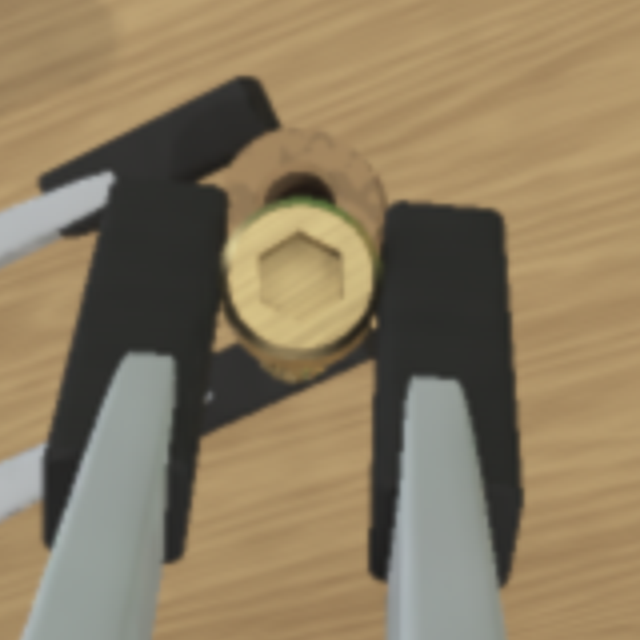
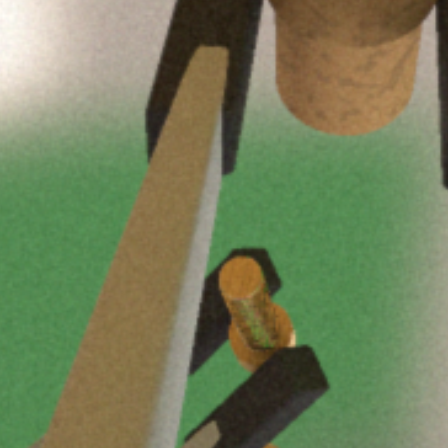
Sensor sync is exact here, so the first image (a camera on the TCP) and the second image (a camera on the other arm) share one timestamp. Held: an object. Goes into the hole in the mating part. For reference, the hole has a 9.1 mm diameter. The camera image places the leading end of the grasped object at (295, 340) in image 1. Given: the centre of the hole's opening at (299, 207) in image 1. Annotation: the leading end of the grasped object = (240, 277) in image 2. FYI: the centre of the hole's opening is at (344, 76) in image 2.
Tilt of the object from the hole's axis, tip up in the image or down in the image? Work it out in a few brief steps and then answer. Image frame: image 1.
Tip at (295, 340)
30 mm back along its center line: (299, 289)
If it were straight, that would be at (280, 339)
The difference has a component of 50.0 px up in the image
At about 12.91 px/mm, that's 50.0 / 12.91 = 3.9 mm
Its back end leans asin(3.9 / 30) = 7° that way, so its tip points down in the image
=> Down

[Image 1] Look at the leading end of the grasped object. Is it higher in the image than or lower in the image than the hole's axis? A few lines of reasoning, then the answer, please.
Tip at (295, 340), hole at (299, 207)
Gap along the axis ≈ 54.5 mm
Pushed straight in, it lands at (312, 342)
Its miss has a component of 135.3 px down in the image
Scale that way ≈ 8.14 px/mm
Offset = 135.3 / 8.14 = 16.6 mm
=> Lower

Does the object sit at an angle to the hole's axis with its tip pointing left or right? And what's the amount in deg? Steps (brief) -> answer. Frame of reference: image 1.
Tip at (295, 340)
30 mm back along its center line: (299, 289)
If it were straight, that would be at (280, 339)
The difference has a component of 19.4 px right
At about 12.86 px/mm, that's 19.4 / 12.86 = 1.5 mm
Its back end leans asin(1.5 / 30) = 3° that way, so its tip points left
=> Left, 3°
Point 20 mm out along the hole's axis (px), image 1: (292, 193)
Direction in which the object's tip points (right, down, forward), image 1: [-0.03, 0.23, 0.97]
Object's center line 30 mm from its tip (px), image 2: (261, 333)
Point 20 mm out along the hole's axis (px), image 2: (339, 151)
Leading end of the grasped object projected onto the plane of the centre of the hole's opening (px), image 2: (229, 99)

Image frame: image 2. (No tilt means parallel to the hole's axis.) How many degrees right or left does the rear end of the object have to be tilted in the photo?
6° left.
